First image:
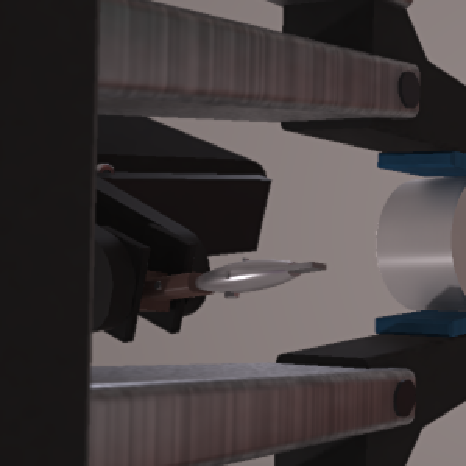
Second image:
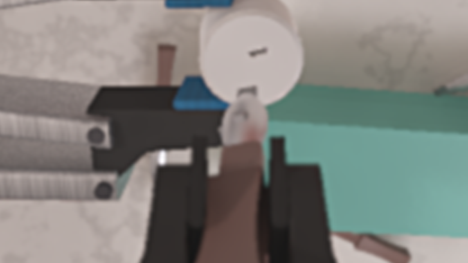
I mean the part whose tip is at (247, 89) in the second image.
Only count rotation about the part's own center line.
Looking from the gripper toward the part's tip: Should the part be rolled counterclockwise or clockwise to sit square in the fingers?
Clockwise

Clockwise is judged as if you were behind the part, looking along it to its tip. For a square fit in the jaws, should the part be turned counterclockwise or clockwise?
Clockwise
